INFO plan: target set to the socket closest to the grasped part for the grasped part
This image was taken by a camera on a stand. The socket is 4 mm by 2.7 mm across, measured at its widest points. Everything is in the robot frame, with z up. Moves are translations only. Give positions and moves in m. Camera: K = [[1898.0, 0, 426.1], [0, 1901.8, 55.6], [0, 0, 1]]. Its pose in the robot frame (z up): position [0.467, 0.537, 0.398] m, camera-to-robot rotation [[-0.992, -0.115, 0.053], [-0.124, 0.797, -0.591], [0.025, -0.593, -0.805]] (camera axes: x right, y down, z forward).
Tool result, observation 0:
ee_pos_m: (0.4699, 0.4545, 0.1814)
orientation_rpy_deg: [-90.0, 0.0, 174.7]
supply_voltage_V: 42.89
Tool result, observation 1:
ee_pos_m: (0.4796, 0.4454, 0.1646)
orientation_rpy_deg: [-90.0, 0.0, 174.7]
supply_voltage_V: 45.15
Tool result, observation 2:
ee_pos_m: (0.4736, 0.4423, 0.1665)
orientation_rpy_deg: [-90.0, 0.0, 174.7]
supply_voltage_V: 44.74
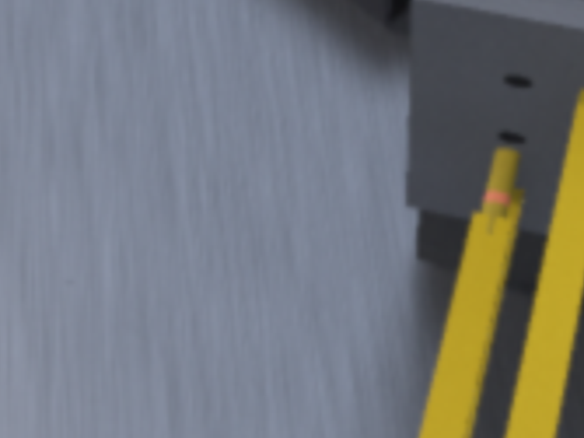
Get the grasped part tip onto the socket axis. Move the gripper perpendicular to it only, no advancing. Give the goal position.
(0.4736, 0.4423, 0.1665)

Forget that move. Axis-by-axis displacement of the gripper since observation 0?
(0.0037, -0.0122, -0.0149)
